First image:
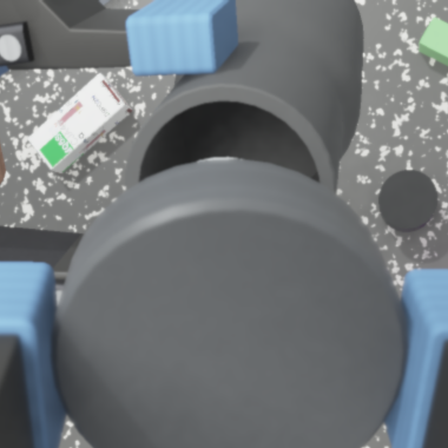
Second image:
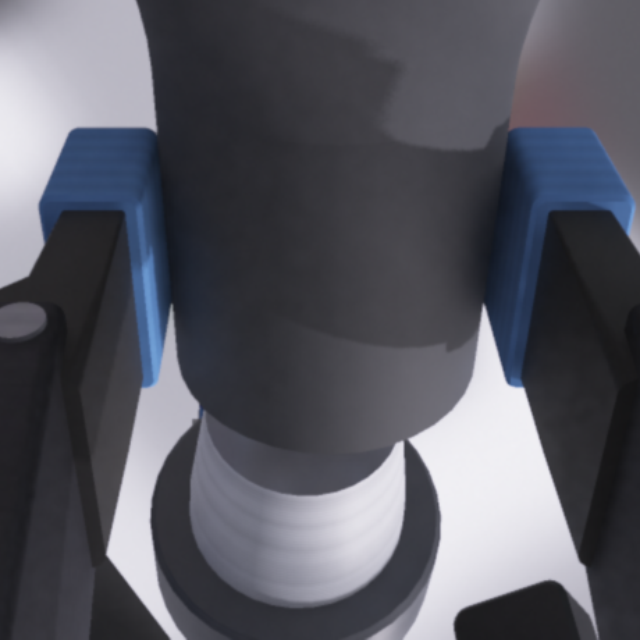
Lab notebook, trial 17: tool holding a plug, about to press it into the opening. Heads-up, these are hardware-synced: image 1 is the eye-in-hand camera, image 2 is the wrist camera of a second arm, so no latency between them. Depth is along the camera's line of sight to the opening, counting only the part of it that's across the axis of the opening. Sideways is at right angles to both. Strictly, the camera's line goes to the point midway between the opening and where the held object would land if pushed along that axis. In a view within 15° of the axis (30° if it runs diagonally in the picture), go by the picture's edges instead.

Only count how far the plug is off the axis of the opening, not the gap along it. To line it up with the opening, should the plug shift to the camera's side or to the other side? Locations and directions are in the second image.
the camera's side
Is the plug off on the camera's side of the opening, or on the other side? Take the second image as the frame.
the other side
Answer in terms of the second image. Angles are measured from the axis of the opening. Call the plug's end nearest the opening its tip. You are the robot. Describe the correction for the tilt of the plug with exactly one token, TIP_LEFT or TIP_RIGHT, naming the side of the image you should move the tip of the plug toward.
TIP_LEFT
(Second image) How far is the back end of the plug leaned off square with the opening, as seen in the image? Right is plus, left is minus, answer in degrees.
-2°
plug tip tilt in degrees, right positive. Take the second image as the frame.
2
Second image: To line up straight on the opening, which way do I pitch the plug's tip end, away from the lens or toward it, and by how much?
Away from the lens, 10°
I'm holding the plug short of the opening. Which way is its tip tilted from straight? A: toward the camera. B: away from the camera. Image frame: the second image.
A
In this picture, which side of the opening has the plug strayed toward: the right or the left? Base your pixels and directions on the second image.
It has strayed toward the left.
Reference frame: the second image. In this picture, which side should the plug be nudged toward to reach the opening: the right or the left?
It should be nudged toward the right.
